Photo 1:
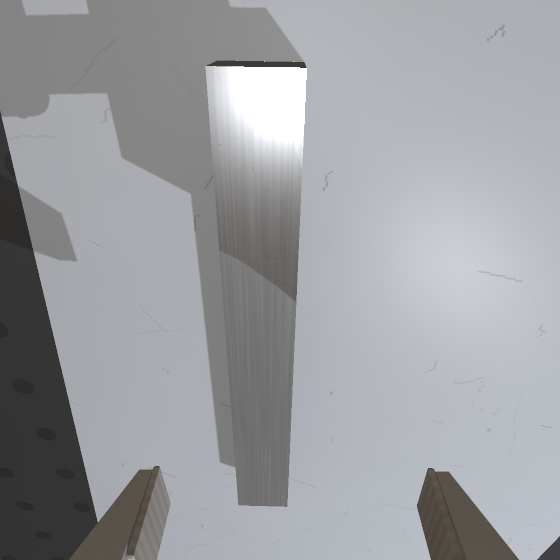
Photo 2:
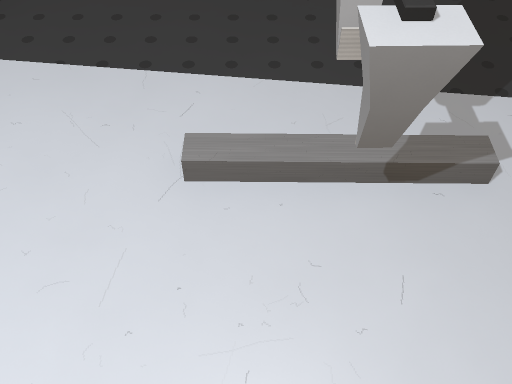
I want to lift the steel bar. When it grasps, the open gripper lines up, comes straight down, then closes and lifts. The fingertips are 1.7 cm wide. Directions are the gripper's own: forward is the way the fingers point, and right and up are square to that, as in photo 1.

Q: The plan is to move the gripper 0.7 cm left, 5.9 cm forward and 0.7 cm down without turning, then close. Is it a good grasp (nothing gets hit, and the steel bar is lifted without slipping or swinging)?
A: Yes.

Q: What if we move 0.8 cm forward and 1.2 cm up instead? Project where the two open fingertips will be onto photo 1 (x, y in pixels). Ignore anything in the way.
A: (166, 426) and (420, 428)

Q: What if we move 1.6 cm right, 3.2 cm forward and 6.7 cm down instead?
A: (251, 503) and (410, 504)

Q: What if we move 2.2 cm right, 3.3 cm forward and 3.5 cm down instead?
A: (262, 453) and (440, 454)

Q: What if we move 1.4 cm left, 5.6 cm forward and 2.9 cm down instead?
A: (179, 394) and (337, 394)

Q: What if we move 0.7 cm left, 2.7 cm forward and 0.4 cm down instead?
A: (169, 411) and (373, 412)

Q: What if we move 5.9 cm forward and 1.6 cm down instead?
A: (210, 366) and (373, 366)

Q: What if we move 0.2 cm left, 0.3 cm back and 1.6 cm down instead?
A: (166, 531) and (408, 534)
